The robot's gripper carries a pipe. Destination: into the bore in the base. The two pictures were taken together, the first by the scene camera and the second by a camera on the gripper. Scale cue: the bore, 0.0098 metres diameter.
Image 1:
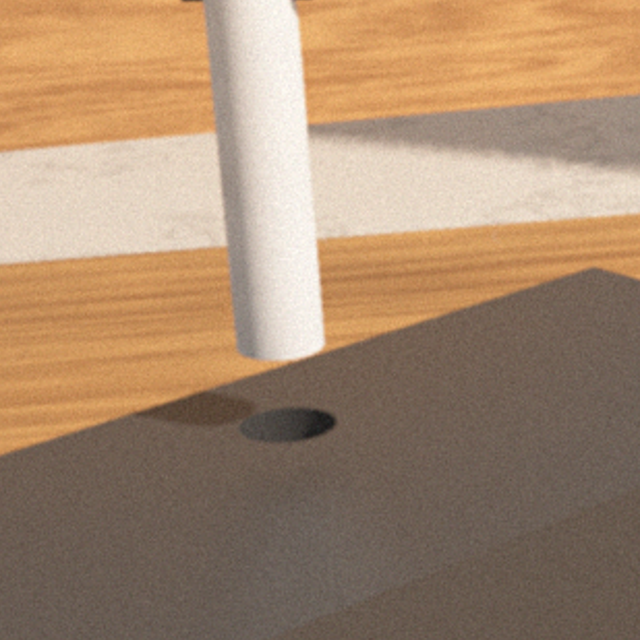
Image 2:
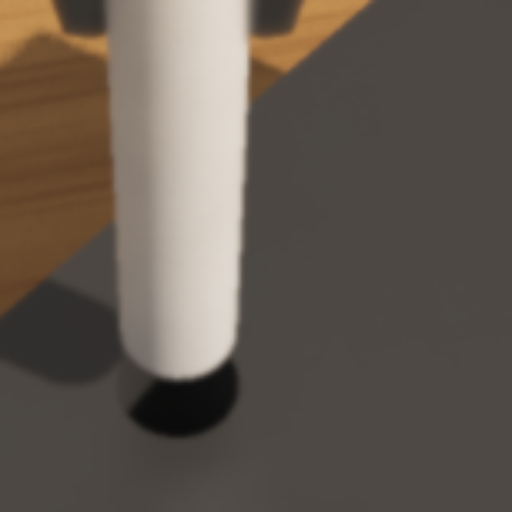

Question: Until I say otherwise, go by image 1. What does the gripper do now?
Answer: It's lined up and straight, so push it straight in.
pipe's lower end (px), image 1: (280, 346)
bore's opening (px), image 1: (287, 424)
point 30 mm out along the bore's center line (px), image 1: (261, 129)
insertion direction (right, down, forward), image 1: [0.03, 0.93, 0.38]
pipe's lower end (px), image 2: (177, 328)
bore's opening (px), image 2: (177, 384)
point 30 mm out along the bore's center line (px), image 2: (177, 148)
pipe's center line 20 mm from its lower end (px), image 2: (177, 165)
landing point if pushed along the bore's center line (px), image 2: (177, 386)
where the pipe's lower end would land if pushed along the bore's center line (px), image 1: (287, 425)
